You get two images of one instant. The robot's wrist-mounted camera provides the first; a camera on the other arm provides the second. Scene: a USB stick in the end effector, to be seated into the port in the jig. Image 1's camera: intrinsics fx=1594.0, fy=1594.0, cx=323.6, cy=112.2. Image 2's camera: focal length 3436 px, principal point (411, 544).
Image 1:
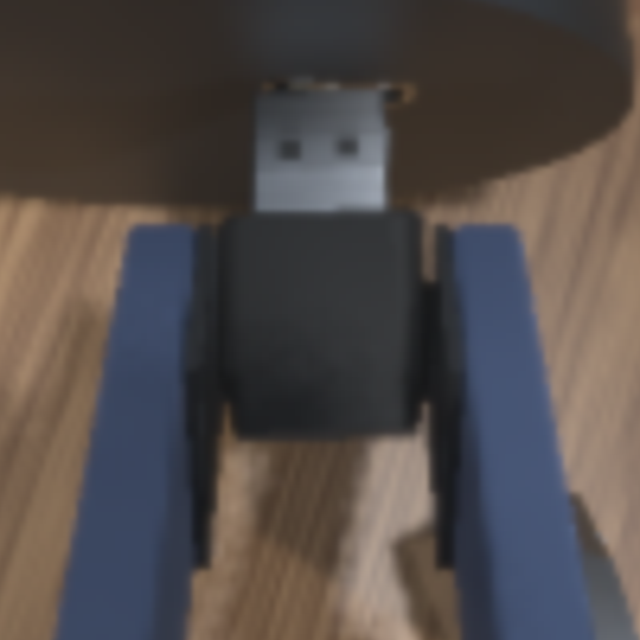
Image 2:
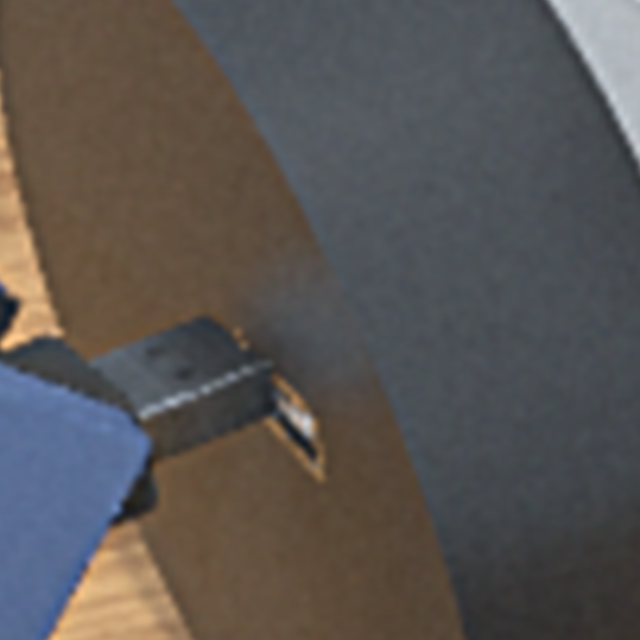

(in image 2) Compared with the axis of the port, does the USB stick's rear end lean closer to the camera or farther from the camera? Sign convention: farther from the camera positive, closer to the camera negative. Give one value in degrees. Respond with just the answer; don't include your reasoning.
-2
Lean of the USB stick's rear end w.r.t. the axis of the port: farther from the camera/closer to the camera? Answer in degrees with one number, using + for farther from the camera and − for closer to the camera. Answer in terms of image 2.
-2
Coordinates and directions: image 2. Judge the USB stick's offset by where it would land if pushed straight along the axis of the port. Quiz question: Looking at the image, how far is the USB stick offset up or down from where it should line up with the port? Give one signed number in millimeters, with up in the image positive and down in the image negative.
+4.2 mm
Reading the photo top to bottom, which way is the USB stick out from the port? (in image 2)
Toward the top
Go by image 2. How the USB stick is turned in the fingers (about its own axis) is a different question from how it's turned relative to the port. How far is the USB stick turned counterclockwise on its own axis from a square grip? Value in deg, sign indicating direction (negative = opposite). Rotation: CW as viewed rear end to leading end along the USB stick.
4
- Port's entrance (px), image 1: (338, 92)
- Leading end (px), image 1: (319, 95)
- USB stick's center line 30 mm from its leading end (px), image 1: (326, 423)
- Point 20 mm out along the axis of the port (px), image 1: (338, 301)
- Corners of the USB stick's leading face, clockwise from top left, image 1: (251, 91), (382, 85), (384, 99), (257, 105)
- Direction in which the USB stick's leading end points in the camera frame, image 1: [-0.02, -0.96, 0.28]
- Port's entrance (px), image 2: (279, 406)
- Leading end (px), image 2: (244, 361)
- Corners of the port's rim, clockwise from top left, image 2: (239, 341), (310, 419), (320, 472), (250, 394)
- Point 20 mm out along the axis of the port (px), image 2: (45, 504)
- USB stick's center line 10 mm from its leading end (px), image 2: (128, 408)
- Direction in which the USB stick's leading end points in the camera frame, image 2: [0.87, -0.38, 0.32]
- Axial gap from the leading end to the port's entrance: 1.4 mm
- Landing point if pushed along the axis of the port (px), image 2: (260, 355)
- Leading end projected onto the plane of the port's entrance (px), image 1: (319, 81)
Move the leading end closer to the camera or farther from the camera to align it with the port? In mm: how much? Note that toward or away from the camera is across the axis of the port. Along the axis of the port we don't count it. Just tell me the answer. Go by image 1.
Farther, 3.9 mm
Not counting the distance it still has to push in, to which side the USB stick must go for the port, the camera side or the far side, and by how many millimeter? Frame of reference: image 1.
To the far side, 3.9 mm.
